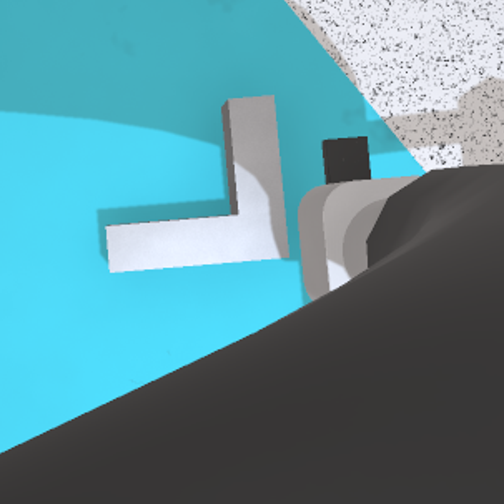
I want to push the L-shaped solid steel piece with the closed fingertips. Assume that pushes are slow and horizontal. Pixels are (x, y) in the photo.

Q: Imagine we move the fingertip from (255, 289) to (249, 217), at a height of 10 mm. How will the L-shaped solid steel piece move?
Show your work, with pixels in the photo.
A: In the photo, it goes mostly up.
The center of mass is at (217, 207).
The push's line passes right of the center of mass.
Pushing up, right of the center of mass, turns it counterclockwise.
Answer: It slides, and turns counterclockwise by about 20° (seen from above).
